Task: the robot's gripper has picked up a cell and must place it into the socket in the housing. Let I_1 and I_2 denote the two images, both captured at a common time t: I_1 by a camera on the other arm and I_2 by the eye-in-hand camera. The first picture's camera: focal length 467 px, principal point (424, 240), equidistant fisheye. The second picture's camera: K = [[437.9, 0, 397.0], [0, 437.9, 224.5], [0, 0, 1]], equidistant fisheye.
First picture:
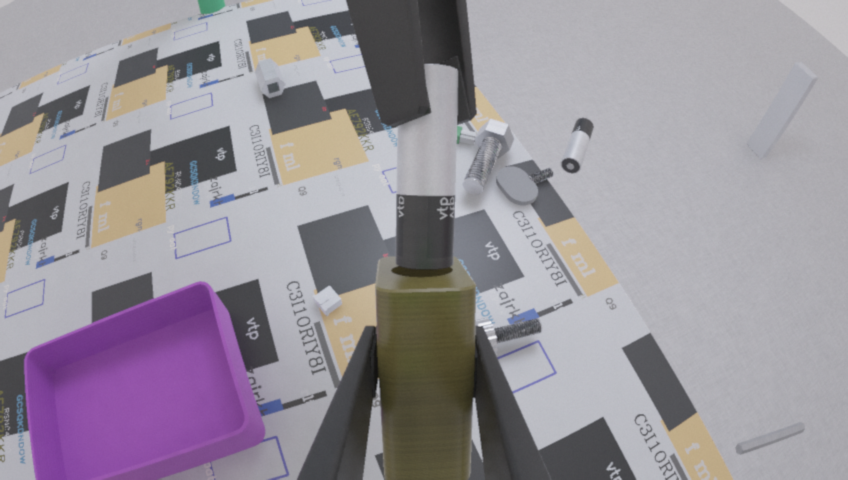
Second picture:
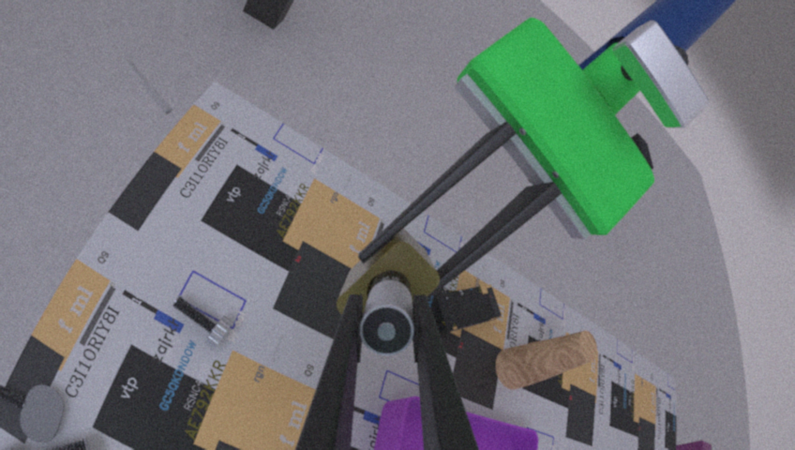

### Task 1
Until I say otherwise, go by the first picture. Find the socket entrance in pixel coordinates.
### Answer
(422, 269)
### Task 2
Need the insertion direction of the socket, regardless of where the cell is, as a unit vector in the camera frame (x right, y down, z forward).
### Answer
[0.01, 0.99, 0.16]
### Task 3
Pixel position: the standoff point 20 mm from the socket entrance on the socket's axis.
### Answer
(421, 216)
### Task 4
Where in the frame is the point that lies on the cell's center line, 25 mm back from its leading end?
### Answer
(425, 195)
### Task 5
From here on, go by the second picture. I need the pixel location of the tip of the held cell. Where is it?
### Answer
(391, 289)
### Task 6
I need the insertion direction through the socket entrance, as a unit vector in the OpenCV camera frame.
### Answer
[-0.02, -0.10, 0.99]
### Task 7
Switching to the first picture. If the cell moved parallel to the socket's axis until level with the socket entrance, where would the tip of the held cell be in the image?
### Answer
(424, 271)
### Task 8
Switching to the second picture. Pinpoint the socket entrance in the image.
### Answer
(387, 292)
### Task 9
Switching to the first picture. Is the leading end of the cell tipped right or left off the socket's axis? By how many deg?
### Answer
2° left
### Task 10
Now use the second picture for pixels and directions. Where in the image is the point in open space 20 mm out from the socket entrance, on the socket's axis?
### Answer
(387, 302)
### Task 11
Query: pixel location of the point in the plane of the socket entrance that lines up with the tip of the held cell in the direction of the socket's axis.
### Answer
(391, 287)
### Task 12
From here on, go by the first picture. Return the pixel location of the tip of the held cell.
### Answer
(424, 264)
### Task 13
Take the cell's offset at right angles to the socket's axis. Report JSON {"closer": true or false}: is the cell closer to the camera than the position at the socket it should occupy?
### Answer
{"closer": true}
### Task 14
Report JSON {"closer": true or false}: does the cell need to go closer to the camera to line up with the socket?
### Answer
{"closer": false}
